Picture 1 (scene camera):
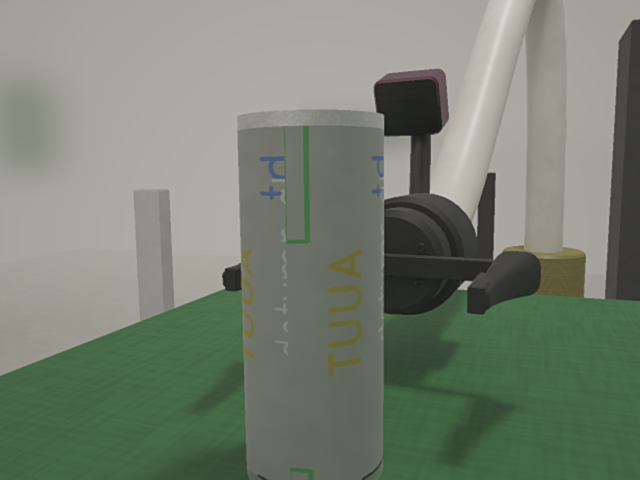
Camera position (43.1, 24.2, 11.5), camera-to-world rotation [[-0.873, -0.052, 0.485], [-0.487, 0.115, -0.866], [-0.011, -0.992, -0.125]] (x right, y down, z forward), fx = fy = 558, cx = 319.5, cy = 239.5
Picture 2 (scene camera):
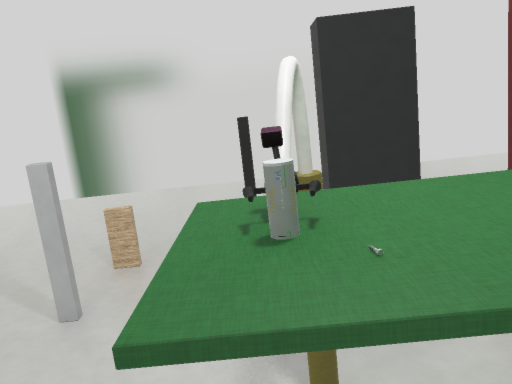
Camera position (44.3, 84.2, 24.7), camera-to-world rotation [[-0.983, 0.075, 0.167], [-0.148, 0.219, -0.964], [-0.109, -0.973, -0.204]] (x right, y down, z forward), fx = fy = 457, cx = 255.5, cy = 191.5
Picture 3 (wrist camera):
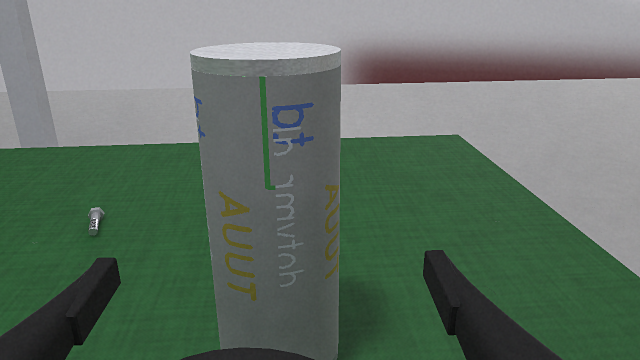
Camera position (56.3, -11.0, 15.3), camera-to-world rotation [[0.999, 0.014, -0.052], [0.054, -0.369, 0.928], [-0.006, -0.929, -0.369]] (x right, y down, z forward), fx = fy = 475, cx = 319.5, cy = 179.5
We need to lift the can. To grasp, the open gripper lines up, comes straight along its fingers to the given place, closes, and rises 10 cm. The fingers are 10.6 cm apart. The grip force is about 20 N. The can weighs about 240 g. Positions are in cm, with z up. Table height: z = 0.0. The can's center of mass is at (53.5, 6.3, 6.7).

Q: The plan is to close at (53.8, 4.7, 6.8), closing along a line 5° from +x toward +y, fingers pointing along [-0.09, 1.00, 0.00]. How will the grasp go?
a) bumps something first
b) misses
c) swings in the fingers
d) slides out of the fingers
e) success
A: d
